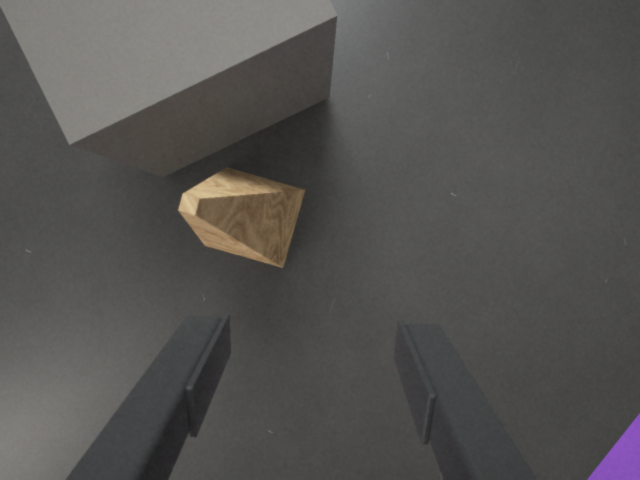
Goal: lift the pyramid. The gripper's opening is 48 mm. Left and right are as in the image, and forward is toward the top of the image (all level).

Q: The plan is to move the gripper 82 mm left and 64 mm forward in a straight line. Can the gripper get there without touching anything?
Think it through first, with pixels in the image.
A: Path of the gripper's tip: (313, 336) to (25, 113)
Height above the table: 84 mm to 84 mm
After 64 mm, a finger hits the pyramid at (222, 196).
Answer: No.
